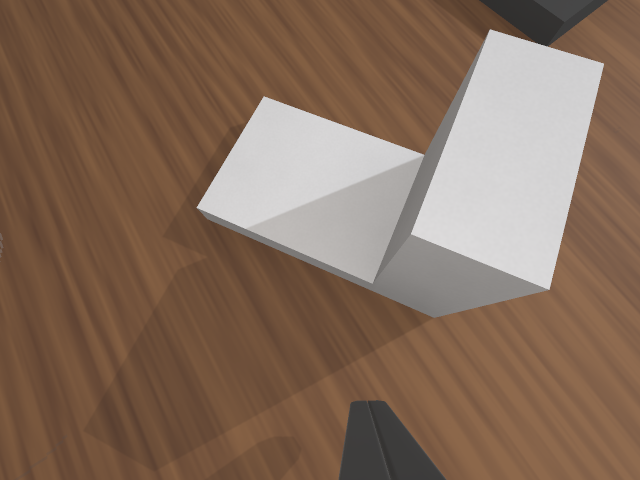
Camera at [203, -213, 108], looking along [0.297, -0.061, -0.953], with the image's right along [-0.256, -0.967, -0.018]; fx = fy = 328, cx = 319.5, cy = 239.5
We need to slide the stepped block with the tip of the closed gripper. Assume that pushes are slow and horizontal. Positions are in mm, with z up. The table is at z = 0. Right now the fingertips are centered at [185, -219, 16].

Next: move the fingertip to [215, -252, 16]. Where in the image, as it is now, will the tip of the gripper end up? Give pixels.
[445, 264]

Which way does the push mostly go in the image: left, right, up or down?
up

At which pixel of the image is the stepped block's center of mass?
[399, 198]

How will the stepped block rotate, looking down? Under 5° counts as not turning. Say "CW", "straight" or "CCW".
CCW
